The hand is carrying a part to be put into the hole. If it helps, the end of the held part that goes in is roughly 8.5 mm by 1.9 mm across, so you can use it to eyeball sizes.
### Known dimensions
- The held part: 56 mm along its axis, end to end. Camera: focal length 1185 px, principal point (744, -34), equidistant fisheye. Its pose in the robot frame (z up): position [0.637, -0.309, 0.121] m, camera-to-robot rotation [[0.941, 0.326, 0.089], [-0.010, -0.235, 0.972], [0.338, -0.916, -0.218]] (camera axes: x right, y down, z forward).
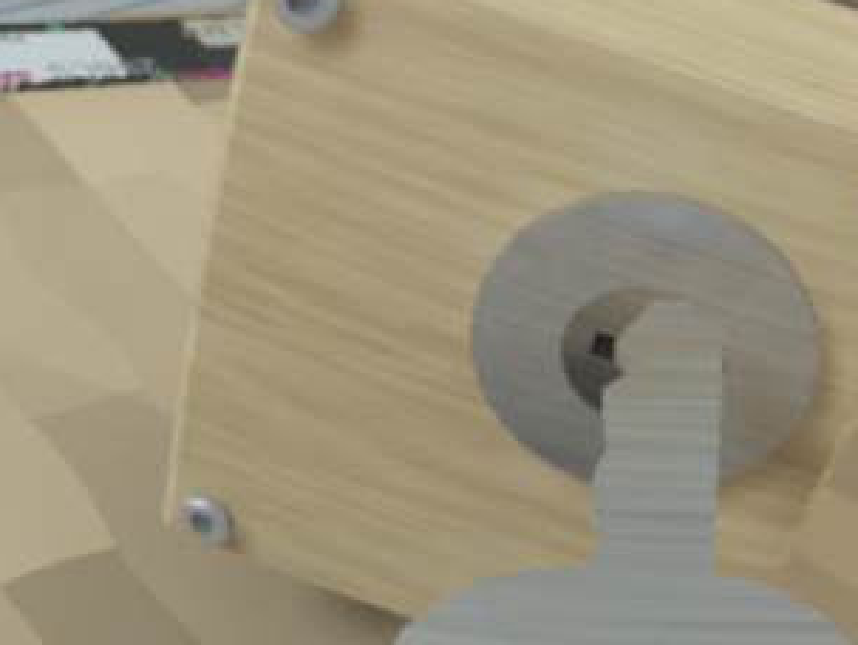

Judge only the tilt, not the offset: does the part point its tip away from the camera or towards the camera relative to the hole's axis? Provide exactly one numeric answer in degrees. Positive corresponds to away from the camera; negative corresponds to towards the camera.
-2

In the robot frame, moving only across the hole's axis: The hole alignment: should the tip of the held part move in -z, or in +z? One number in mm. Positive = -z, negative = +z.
9

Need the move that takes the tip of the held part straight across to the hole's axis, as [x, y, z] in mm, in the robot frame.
[0.2, 0.0, -9.5]

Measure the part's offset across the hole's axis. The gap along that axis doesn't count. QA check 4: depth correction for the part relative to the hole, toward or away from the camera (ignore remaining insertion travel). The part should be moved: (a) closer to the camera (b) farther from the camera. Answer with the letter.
b

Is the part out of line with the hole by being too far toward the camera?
Yes

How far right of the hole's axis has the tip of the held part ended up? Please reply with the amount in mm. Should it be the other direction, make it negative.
2

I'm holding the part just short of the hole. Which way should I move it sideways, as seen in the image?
Left.

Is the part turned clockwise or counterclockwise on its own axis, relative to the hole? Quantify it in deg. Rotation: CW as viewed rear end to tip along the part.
Counterclockwise, 19°

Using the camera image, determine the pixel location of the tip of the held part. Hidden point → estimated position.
(670, 310)

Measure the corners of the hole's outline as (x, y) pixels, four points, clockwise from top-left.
(596, 330), (697, 361), (688, 384), (587, 353)

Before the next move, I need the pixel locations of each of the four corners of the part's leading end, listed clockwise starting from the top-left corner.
(654, 300), (686, 301), (686, 321), (654, 320)

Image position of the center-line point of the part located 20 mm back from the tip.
(650, 473)

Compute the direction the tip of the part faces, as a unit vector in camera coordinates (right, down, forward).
[0.01, -0.27, 0.96]

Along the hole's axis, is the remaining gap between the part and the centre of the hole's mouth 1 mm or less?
No

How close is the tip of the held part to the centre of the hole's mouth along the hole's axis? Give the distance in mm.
7 mm

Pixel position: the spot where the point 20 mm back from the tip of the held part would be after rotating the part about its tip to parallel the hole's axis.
(653, 463)

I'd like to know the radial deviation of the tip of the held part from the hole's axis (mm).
9 mm
